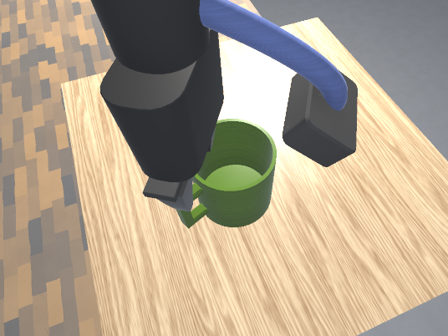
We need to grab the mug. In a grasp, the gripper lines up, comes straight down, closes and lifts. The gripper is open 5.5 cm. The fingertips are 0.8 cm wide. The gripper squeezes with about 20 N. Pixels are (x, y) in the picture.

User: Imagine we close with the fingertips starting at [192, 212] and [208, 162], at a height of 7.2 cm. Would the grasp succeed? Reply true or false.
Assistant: true
